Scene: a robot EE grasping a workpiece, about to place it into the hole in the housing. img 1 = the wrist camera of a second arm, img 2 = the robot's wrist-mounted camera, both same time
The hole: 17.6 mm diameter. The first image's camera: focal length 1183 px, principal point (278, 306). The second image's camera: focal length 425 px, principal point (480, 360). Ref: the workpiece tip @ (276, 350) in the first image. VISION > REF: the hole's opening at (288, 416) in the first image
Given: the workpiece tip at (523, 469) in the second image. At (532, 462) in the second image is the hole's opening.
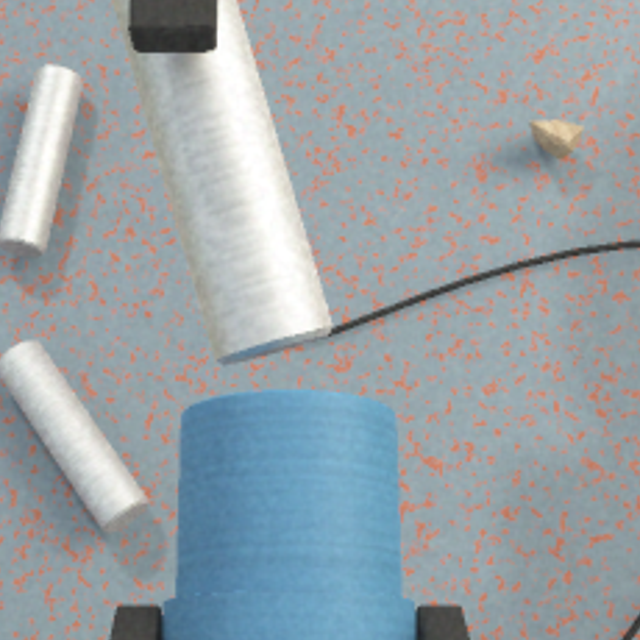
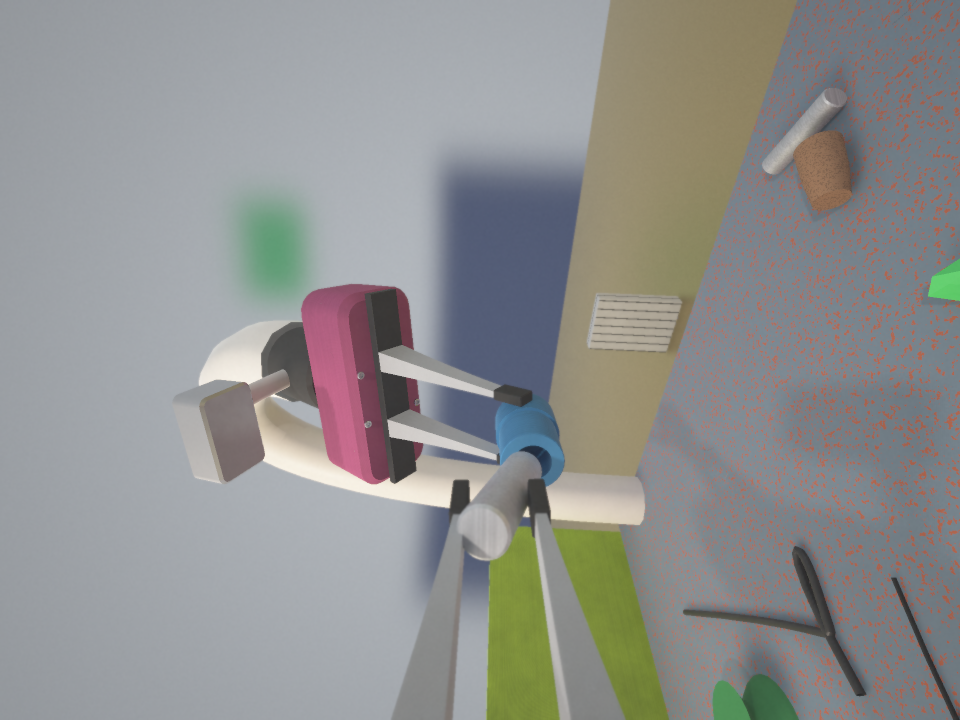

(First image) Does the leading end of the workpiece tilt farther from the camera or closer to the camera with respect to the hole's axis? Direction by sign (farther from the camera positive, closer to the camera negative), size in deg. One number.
15
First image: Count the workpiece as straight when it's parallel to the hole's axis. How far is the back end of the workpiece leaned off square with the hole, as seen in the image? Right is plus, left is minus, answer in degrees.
-16°
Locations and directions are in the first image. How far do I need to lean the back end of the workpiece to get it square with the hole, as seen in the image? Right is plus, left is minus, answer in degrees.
16°
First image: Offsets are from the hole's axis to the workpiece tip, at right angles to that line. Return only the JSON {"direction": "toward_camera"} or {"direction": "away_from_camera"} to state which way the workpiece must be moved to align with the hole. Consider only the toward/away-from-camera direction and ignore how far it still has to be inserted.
{"direction": "away_from_camera"}
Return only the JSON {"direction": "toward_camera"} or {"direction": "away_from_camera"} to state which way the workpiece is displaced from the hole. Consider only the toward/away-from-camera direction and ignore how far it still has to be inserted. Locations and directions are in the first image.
{"direction": "toward_camera"}
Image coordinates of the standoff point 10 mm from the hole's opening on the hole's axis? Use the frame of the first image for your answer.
(288, 346)
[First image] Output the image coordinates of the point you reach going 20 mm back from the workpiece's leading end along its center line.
(234, 208)
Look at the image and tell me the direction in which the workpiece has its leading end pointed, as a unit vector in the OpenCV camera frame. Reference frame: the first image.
[0.28, 0.96, -0.08]
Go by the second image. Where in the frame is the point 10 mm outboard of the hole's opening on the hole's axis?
(534, 475)
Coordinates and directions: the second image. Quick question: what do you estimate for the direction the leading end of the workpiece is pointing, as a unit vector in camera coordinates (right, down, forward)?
[0.28, -0.03, 0.96]
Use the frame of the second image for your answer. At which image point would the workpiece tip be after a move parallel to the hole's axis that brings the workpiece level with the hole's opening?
(521, 459)
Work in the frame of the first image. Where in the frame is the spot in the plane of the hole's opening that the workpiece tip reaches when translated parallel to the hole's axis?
(276, 408)
